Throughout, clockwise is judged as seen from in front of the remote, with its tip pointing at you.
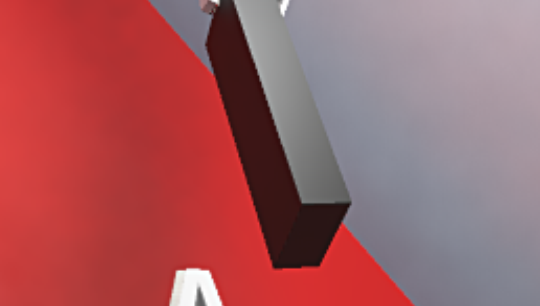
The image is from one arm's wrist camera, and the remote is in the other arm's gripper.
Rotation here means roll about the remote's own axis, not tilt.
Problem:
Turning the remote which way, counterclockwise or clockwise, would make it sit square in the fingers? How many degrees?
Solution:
17° clockwise
